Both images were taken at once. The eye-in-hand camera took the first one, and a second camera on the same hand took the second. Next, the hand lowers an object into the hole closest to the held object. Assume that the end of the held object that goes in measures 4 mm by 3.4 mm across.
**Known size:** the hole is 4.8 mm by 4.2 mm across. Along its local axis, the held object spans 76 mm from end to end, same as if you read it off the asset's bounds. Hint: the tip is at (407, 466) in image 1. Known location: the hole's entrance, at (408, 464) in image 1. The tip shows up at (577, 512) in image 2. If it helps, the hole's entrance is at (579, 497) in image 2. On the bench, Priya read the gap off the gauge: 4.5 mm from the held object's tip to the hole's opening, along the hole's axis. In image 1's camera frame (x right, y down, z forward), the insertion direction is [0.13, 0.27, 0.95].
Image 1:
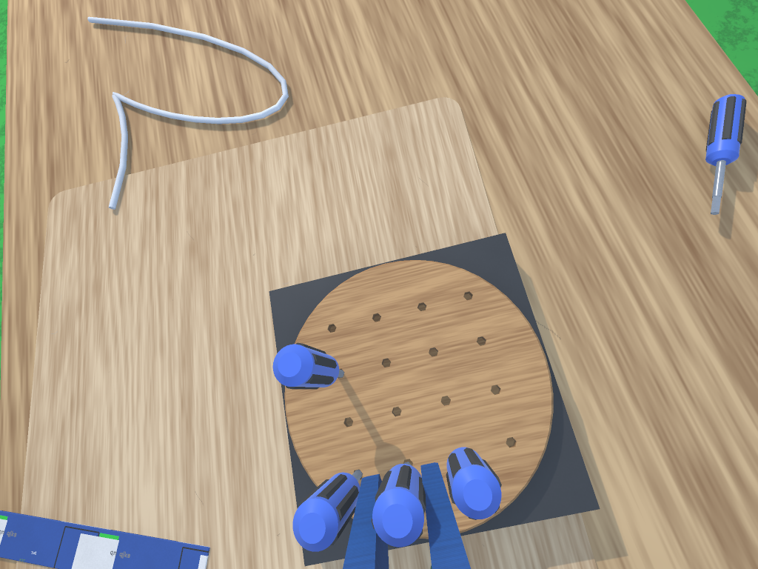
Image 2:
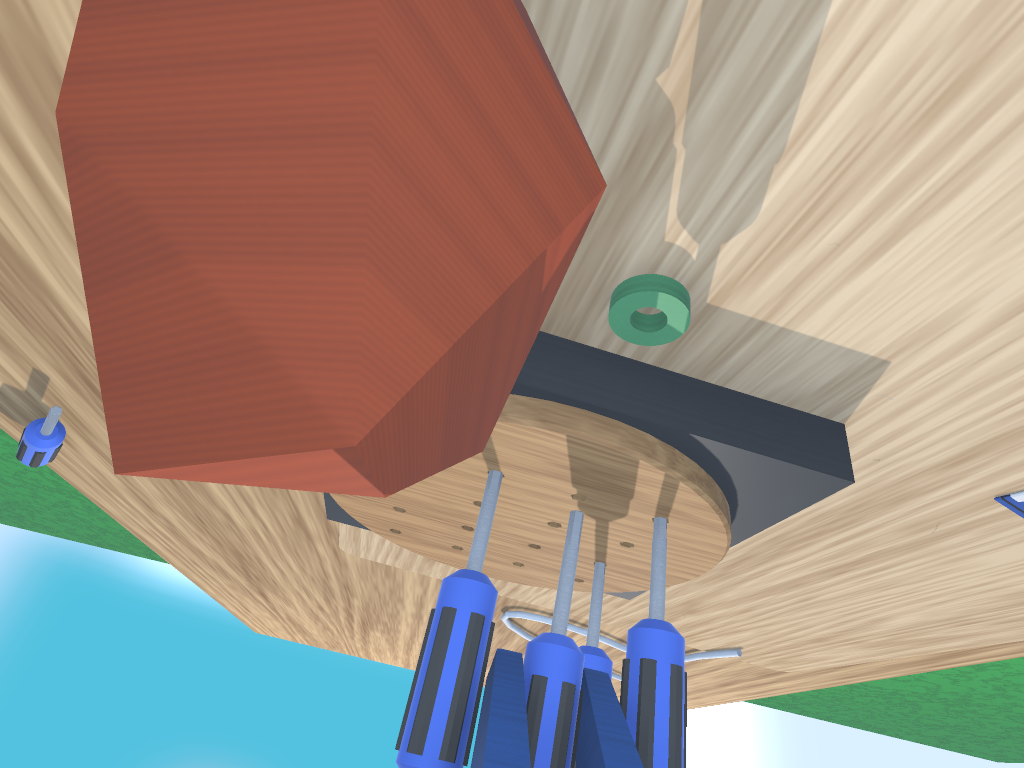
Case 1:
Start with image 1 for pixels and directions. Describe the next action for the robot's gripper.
It's lined up and straight, so push it straight in.
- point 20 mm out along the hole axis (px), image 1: (405, 473)
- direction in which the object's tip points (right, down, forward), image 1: [0.11, 0.27, 0.96]
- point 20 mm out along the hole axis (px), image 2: (570, 568)
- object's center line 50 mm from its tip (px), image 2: (544, 719)
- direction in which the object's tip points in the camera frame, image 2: [0.21, -0.79, 0.57]
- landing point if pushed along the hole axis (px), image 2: (579, 497)
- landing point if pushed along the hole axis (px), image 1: (408, 464)

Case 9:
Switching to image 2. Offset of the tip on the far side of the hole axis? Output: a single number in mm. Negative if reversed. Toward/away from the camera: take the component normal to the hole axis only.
0.0
